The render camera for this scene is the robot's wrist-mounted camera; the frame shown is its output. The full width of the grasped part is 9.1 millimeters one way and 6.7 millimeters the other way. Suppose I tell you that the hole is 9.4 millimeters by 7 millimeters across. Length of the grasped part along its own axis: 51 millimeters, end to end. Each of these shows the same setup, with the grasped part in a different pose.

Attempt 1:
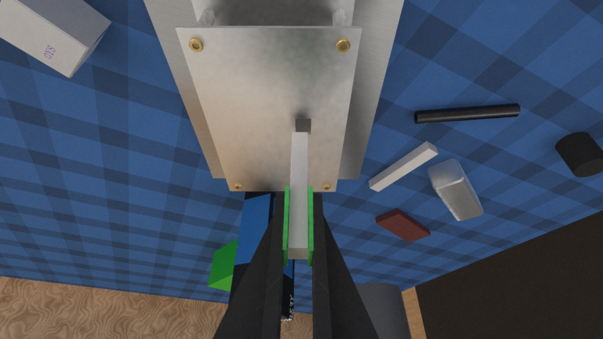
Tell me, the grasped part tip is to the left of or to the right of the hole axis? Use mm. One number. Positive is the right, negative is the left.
-1
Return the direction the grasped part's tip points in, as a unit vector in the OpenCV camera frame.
[0.01, -0.79, 0.62]

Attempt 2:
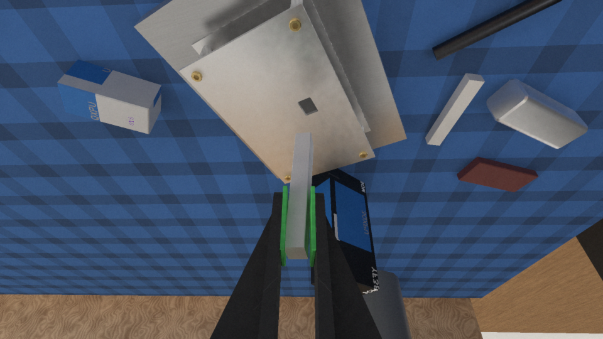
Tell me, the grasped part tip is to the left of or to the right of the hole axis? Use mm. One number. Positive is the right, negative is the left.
-1
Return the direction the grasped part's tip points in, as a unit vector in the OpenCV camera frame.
[0.06, -0.78, 0.62]

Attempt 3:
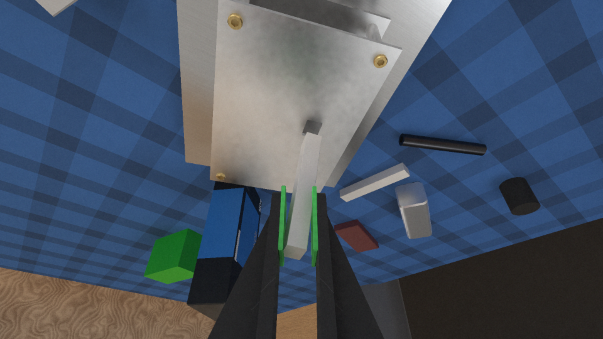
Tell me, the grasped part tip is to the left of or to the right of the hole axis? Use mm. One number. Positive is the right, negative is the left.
0
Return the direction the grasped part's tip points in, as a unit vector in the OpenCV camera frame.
[0.13, -0.77, 0.63]

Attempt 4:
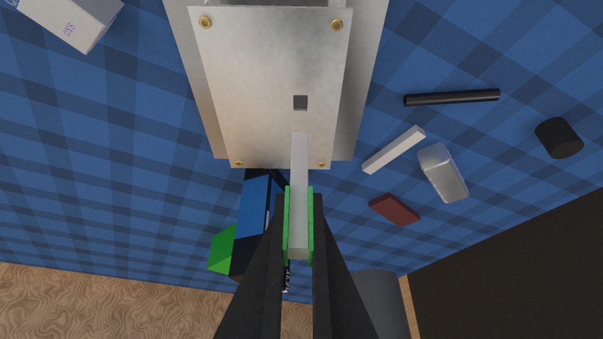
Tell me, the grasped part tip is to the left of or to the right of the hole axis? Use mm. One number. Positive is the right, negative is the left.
0
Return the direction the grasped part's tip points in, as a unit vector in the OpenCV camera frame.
[0.01, -0.79, 0.62]

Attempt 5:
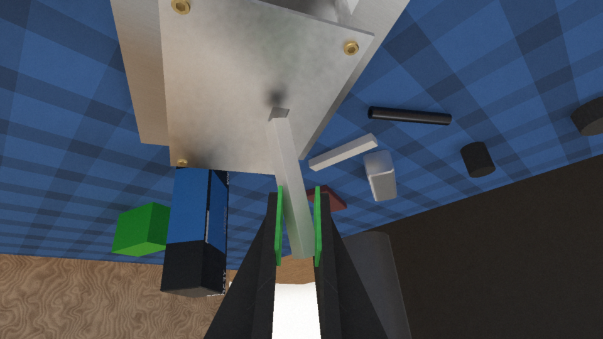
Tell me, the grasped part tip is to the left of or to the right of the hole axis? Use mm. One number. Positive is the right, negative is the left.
-1
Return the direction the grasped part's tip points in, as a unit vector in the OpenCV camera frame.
[-0.22, -0.96, 0.18]

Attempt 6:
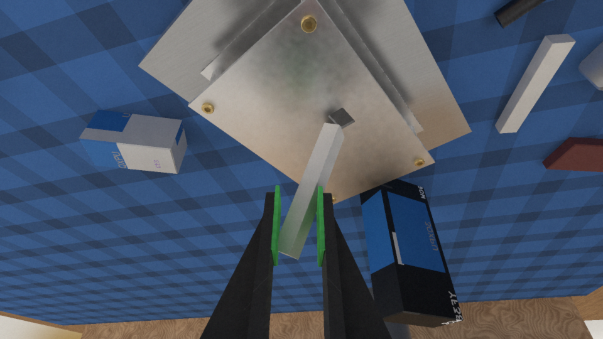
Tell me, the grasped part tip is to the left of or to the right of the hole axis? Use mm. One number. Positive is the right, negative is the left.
-3
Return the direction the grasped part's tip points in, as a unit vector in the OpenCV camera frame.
[0.36, -0.88, 0.30]

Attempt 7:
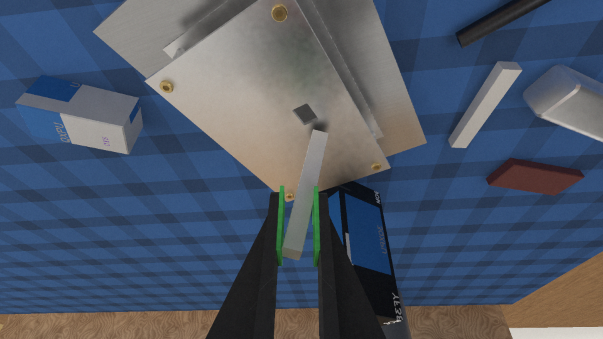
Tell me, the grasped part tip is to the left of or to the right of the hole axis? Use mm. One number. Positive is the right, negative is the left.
5
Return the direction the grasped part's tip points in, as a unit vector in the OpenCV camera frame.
[0.21, -0.81, 0.55]

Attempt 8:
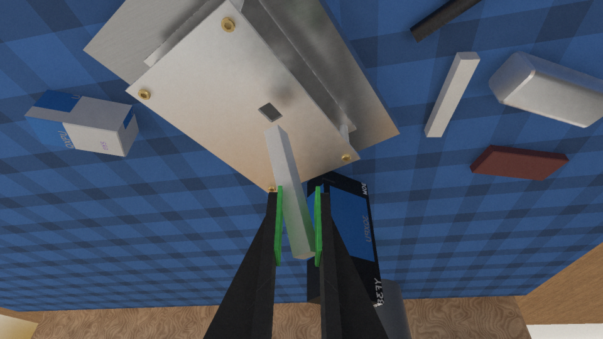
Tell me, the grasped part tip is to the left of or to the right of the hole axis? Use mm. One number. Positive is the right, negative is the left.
3
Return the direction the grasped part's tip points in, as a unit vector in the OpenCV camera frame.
[-0.24, -0.87, 0.44]
